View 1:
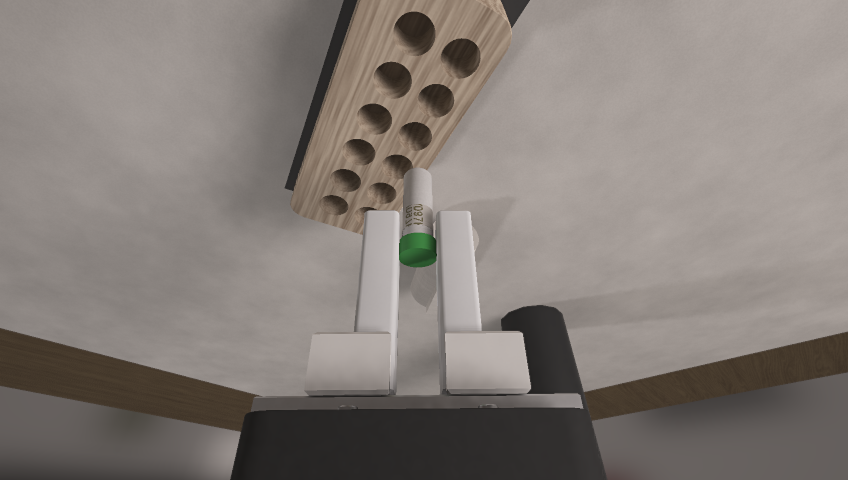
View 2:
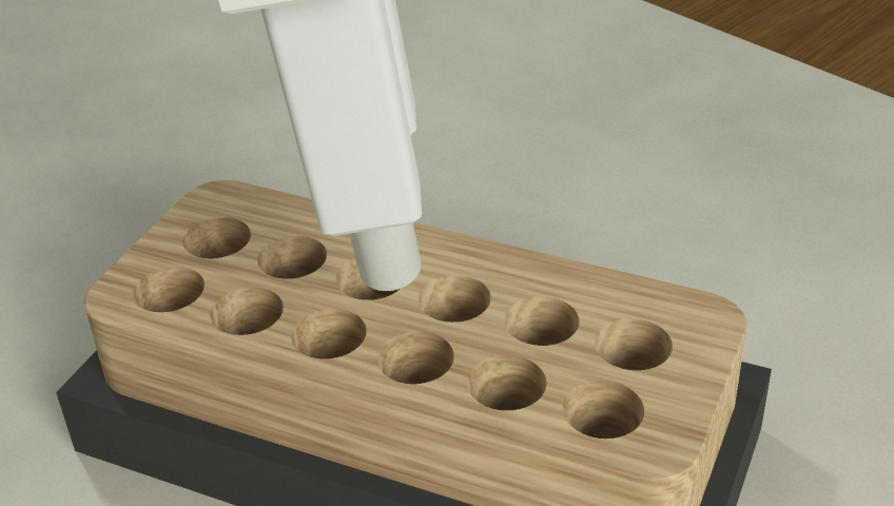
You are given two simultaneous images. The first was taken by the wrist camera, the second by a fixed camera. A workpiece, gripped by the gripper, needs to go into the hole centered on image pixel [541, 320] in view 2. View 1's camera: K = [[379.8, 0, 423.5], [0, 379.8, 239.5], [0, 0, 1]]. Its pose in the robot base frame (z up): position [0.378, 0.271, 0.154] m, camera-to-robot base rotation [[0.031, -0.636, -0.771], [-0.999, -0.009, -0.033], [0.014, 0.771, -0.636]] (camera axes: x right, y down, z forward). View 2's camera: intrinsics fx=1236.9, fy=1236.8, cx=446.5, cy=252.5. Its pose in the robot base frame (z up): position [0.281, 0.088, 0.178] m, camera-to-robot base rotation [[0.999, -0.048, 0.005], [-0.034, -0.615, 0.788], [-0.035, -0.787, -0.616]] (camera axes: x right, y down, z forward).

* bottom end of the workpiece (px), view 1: (417, 176)
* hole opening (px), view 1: (392, 81)
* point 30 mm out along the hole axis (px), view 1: (389, 124)
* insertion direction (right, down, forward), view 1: [-0.01, -0.77, 0.64]
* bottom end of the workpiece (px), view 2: (391, 272)
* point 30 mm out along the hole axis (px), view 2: (543, 202)
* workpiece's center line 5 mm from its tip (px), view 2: (386, 251)
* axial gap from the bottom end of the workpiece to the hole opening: 22.9 mm
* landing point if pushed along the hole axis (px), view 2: (398, 362)
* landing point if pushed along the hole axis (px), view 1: (417, 143)
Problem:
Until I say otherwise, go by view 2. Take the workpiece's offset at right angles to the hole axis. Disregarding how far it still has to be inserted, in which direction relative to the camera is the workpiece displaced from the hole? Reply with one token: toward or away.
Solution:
toward
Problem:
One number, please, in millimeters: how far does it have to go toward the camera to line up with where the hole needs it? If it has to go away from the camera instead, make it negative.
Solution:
-11.3 mm
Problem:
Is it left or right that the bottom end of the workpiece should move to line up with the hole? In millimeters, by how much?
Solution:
29.2 mm right
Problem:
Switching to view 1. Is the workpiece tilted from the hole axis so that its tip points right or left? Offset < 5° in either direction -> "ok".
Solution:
ok
